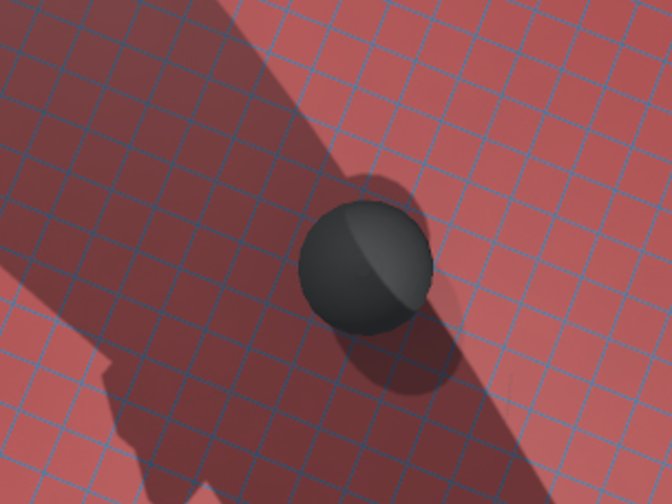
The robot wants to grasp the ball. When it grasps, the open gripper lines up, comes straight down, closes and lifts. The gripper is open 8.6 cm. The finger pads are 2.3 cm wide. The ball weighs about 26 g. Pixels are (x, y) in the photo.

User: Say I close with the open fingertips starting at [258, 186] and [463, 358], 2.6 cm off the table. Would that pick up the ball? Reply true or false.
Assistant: true
